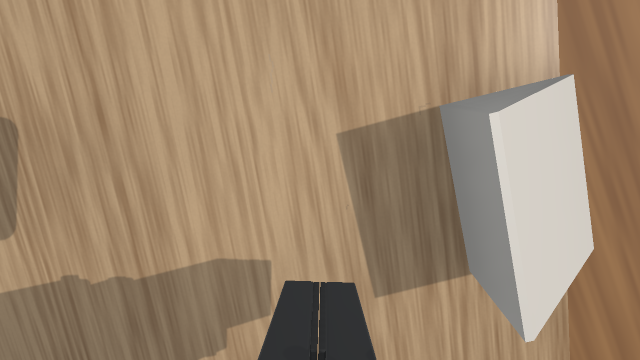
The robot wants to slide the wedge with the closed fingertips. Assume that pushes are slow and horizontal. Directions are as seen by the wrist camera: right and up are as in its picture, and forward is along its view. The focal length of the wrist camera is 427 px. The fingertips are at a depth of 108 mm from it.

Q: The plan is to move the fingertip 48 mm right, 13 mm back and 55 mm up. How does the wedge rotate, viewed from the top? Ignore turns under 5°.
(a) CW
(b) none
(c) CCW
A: a
